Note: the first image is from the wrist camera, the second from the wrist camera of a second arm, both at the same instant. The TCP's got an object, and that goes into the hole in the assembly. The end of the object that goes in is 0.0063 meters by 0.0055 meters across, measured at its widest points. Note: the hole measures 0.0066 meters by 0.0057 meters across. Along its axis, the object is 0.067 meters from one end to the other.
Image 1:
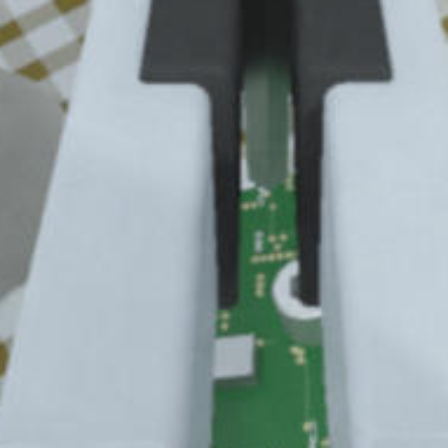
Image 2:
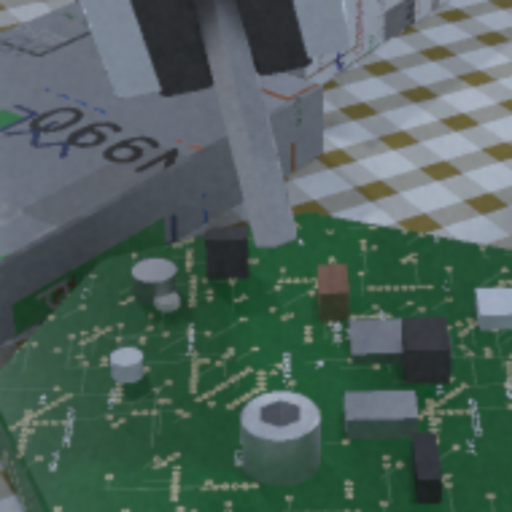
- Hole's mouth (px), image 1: (307, 285)
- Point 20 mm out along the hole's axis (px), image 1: (281, 208)
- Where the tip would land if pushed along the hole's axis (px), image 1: (307, 285)

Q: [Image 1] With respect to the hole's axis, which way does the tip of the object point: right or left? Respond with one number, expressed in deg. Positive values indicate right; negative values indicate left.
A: -8.9

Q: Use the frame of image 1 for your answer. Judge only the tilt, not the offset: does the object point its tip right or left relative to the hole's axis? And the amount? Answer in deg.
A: Left, 8.9°

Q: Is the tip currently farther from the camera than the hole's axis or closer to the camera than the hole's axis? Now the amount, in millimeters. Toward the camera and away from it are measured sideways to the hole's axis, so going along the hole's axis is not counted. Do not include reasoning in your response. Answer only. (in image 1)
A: Farther, 0.1 mm
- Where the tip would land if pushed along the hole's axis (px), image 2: (280, 413)
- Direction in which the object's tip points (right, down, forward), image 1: [-0.06, 0.51, 0.86]
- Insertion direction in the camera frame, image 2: [-0.01, 0.85, 0.52]
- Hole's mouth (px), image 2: (280, 413)
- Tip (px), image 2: (276, 240)
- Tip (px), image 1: (267, 170)
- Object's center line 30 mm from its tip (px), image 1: (266, 42)
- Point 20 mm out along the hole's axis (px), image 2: (277, 295)

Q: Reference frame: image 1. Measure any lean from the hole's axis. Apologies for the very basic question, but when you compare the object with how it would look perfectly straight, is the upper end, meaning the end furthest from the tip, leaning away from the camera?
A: No

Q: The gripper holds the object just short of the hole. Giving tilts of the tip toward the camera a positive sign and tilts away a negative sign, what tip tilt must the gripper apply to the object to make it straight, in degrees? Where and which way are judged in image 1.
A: +12.7°
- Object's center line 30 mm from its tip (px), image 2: (222, 25)

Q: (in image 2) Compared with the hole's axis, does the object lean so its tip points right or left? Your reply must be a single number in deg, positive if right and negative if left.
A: 12.0

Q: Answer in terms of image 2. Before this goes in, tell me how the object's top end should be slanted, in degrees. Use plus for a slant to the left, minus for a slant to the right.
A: -12.0°

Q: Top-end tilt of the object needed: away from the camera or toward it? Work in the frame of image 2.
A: The top end needs tilting 9.8° toward the camera.
